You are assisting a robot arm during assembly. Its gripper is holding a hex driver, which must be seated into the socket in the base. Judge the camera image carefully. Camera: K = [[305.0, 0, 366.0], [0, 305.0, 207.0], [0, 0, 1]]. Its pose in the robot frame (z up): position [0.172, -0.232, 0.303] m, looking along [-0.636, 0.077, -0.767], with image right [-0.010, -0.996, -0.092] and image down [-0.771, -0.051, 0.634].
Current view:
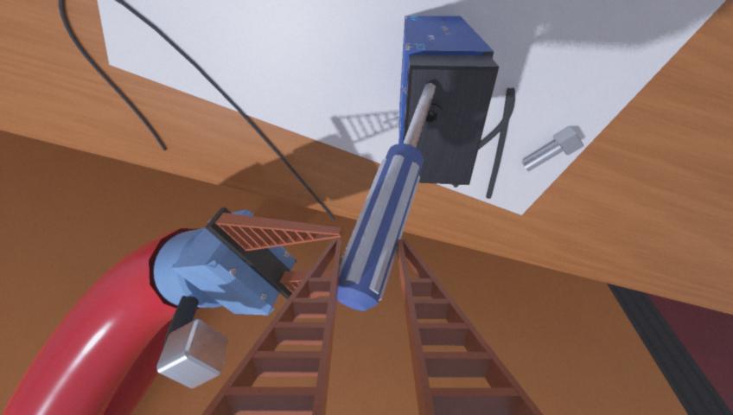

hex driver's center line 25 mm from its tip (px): (417, 122)
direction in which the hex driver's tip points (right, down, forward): [0.33, -0.81, 0.48]
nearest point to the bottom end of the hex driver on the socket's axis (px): (430, 118)

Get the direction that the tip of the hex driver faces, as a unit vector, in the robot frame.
[0.32, -0.25, -0.92]

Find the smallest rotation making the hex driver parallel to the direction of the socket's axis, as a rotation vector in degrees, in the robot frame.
[15, 19, 0]

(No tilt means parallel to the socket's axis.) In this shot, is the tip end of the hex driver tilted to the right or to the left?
It's tilted to the right.
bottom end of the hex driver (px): (430, 87)

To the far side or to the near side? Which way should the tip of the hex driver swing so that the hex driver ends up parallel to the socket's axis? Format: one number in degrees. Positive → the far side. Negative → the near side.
14

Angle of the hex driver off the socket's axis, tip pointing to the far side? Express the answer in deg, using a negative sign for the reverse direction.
-14
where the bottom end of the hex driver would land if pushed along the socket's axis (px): (430, 86)
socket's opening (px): (430, 117)

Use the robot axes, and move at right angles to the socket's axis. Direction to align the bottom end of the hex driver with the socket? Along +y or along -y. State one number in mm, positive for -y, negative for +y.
2
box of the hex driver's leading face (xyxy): [425, 82, 435, 92]
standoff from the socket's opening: 1 mm

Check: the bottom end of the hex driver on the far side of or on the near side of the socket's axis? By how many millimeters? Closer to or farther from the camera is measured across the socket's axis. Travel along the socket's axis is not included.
16 mm to the near side

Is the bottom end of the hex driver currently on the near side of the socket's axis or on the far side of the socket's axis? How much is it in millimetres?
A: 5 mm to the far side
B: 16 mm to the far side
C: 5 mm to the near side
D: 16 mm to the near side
D

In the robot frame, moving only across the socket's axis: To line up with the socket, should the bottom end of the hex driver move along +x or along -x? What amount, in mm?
16 mm -x
